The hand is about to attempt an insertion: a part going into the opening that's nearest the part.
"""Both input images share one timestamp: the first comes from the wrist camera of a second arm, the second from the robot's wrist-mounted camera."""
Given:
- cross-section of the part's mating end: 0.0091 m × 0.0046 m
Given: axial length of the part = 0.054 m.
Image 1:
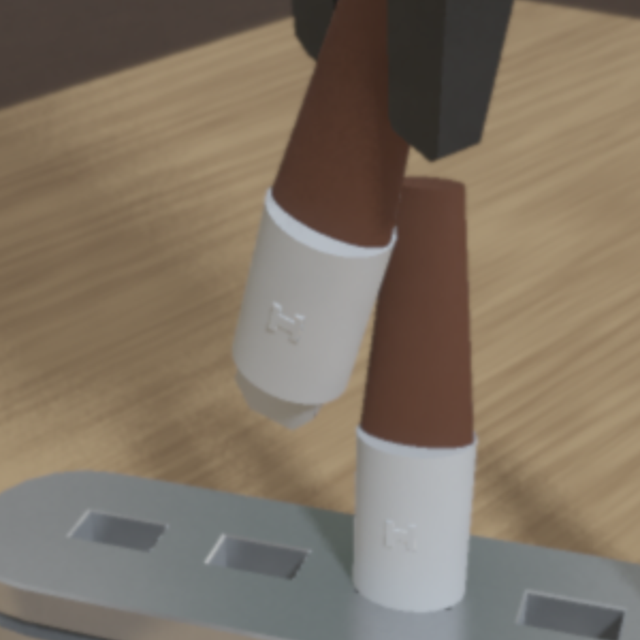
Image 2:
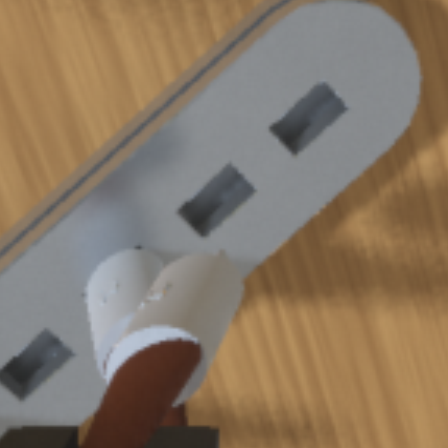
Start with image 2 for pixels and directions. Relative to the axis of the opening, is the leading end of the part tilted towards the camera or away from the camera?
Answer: away

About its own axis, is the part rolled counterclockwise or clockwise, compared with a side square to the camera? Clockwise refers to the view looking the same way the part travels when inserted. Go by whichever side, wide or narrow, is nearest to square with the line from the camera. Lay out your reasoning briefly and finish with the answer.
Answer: Across its leading end, its midline runs from [205, 259] to [216, 275]
Square to the camera, that would run from [202, 262] to [219, 271]
So it's rolled about 30° clockwise
Final answer: clockwise

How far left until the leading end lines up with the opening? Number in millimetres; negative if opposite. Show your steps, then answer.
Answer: Leading end at [211, 267], opening at [217, 202]
Gap along the axis ≈ 21.1 mm
Pushed straight in, it lands at [188, 206]
Its miss has a component of 28.5 px left
Scale that way ≈ 7.02 px/mm
Offset = 28.5 / 7.02 = 4.1 mm
Final answer: -4.1

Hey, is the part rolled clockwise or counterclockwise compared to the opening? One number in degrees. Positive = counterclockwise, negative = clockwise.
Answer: -8

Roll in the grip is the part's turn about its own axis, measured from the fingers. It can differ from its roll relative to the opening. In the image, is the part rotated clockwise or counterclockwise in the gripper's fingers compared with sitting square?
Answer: counterclockwise

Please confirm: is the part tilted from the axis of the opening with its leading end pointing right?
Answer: yes

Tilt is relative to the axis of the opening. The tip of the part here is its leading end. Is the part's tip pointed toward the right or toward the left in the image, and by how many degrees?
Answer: Toward the right, 21°
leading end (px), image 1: [276, 412]
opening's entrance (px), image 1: [257, 556]
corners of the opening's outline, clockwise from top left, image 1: [224, 534], [308, 550], [292, 578], [207, 562]
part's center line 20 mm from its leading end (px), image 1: [315, 272]
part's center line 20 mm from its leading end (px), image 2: [171, 339]
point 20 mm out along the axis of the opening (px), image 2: [241, 258]
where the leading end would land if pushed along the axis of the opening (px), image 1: [278, 573]

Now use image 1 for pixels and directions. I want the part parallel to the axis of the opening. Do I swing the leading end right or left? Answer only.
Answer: right

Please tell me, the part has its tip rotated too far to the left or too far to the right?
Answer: Too far to the left.
